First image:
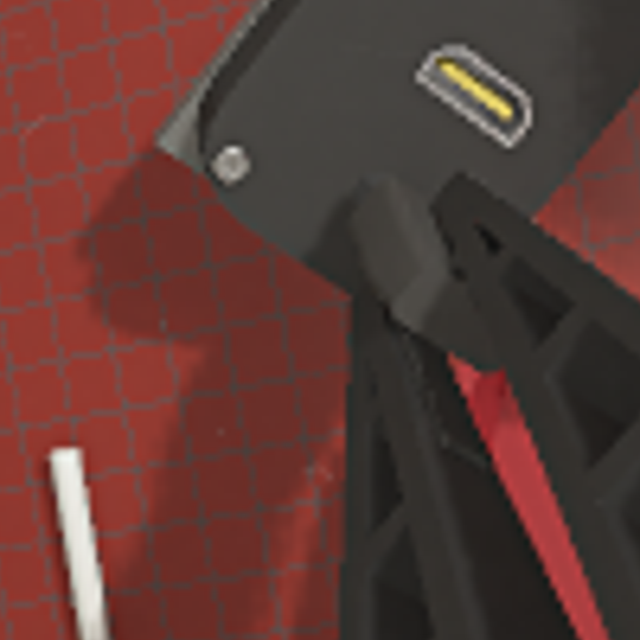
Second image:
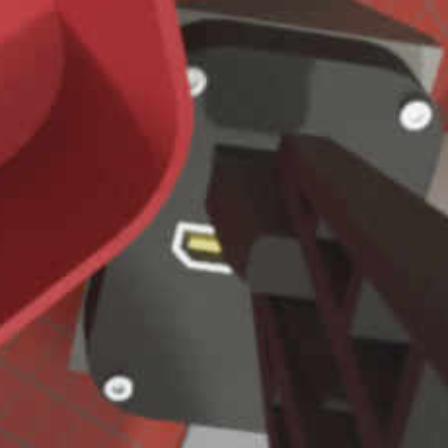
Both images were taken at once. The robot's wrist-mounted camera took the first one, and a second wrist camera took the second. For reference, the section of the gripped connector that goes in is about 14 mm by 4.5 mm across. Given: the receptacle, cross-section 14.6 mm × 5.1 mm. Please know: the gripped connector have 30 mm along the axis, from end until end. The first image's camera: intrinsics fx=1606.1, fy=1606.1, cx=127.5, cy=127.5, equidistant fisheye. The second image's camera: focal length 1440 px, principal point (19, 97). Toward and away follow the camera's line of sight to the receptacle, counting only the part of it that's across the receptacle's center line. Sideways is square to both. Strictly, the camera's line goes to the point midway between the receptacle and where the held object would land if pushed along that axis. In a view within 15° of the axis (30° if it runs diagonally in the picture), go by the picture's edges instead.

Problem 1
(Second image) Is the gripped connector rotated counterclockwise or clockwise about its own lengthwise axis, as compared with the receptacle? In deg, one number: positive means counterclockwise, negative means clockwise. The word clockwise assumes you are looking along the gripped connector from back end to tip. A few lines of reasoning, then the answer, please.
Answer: Across its tip, its midline runs from (210, 157) to (312, 170)
Matched to the receptacle, that would run from (210, 156) to (312, 171)
So it's rolled about 1° counterclockwise
So: 1
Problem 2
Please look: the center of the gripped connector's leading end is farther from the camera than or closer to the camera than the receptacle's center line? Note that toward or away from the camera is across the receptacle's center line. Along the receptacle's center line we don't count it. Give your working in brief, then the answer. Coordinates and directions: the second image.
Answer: The second image: tip at (261, 163), receptacle at (229, 251)
The first image: tip at (406, 205), receptacle at (479, 92)
Let g be the gap along the axis, d the offset away from the second image's camera, and s the offset to the right in the second image
s ≈ 8.1 mm
In the second image it looks -9.9 mm out along the axis: 0.52 g + 0.86 d - 0.03 s = -9.9
In the first image it looks 4.5 mm out along the axis: 0.4 g - 0.61 d - 0.69 s = 4.5
Solving: g = 4.2 mm, d = -13.8 mm
So: closer
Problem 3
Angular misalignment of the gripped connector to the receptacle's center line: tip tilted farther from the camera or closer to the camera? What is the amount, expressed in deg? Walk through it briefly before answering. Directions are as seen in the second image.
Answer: If it were straight, the gripped connector would be seen about 28° from end-on
It's seen about 26° from end-on
Its back end leans 28 - 26 = 2° closer to the camera, so its tip points farther from the camera
So: farther, 2°
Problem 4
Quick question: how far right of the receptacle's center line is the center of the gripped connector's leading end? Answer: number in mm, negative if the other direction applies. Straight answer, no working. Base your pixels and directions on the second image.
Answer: 8.1
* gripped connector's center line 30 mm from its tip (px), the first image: (459, 319)
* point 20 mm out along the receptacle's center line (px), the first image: (526, 146)
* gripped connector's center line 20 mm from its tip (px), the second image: (292, 229)
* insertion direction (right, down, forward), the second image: [-0.02, -0.40, 0.92]
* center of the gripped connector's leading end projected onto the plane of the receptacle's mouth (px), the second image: (256, 150)
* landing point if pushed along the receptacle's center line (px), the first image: (399, 193)
